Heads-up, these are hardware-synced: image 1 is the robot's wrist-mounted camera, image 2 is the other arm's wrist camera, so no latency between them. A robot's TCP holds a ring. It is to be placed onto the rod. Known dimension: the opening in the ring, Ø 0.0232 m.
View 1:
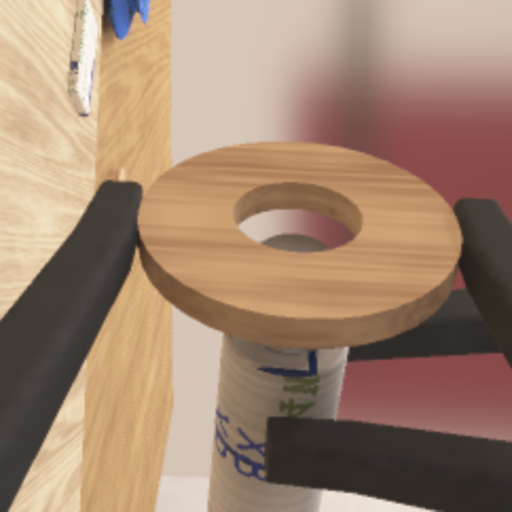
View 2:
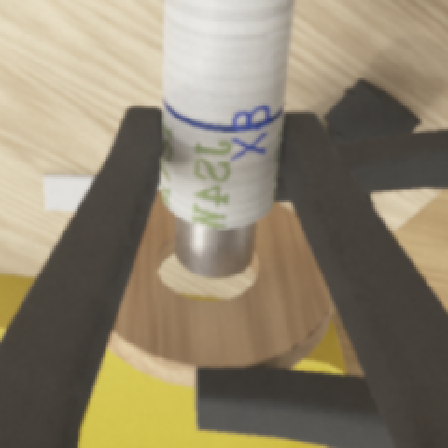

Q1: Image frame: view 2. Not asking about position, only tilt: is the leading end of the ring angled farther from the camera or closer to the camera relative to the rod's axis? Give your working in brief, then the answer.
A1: Leading end at (206, 262)
10 mm back along its center line: (205, 294)
If it were straight, that would be at (205, 295)
The difference has a component of 1.4 px farther from the camera
At about 3.08 px/mm, that's 1.4 / 3.08 = 0.5 mm
Its rear end leans asin(0.5 / 10) = 3° that way, so its leading end points closer to the camera
Final answer: closer
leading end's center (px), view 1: (295, 243)
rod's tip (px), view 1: (296, 254)
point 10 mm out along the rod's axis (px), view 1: (302, 206)
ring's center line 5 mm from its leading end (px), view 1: (297, 219)
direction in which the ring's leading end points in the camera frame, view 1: [-0.02, 0.89, 0.46]
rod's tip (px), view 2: (213, 258)
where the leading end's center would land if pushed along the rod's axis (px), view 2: (207, 257)
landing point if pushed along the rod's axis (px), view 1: (294, 249)
